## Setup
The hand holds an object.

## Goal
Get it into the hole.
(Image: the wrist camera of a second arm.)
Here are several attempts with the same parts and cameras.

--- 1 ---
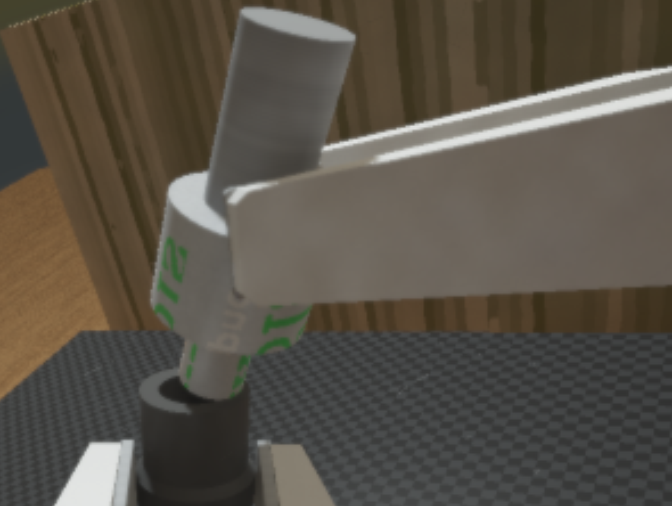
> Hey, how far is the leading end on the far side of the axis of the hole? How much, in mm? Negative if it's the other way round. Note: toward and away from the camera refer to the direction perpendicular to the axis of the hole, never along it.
-3
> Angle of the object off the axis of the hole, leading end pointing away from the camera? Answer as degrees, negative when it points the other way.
+11

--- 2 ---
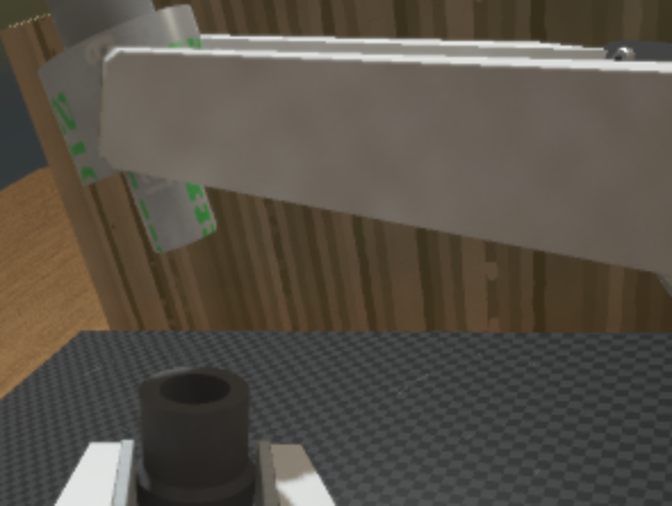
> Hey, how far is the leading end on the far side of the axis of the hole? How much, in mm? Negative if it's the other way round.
+5
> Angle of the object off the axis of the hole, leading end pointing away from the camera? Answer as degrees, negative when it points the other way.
-6

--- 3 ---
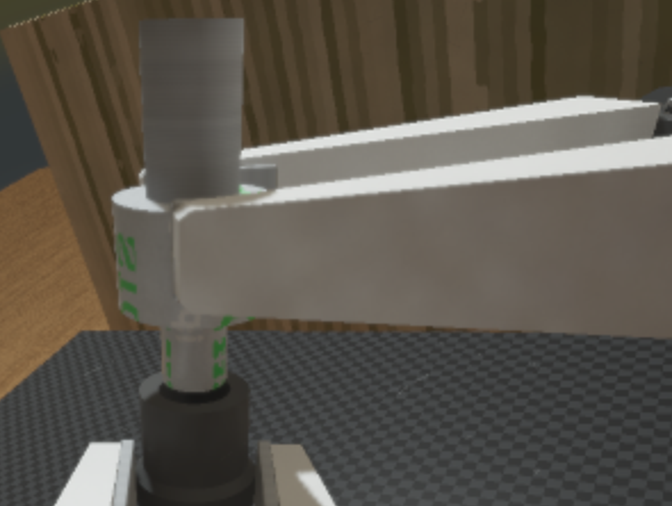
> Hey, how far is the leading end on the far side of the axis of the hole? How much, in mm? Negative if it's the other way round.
0
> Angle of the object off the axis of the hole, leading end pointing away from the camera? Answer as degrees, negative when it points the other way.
0
